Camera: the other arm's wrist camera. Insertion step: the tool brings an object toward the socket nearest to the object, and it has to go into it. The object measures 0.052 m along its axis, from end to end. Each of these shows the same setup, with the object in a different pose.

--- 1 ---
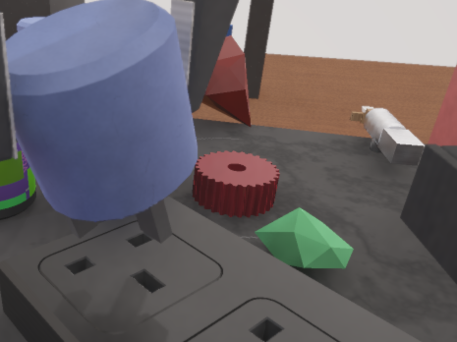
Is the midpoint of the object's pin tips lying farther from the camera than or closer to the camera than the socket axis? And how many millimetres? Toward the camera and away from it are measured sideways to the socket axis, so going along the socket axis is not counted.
closer, 1.7 mm
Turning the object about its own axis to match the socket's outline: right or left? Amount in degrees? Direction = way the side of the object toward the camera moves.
0 deg
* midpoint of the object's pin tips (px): (137, 220)

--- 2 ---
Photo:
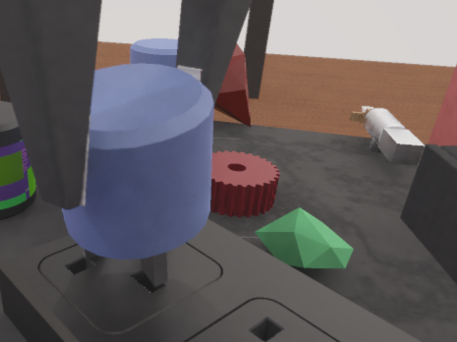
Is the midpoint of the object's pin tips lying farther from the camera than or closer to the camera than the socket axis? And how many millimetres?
farther, 2.0 mm
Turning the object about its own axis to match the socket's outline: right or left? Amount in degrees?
right, 12 deg
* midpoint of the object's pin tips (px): (141, 258)

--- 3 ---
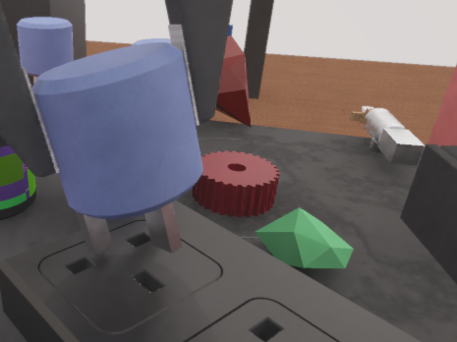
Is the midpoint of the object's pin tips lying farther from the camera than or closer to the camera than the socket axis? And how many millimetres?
farther, 5.3 mm
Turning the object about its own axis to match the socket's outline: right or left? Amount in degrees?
left, 1 deg
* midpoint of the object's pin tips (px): (149, 240)

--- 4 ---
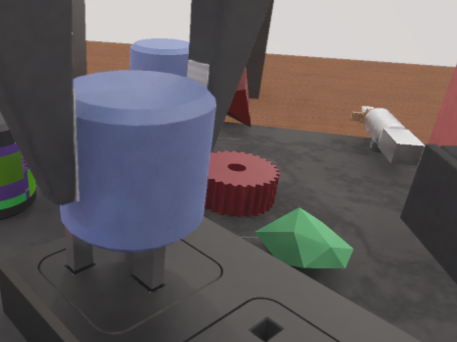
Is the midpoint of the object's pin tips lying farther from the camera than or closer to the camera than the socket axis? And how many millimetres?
0.0 mm
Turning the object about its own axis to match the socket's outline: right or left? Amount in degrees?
0 deg
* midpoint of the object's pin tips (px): (130, 266)
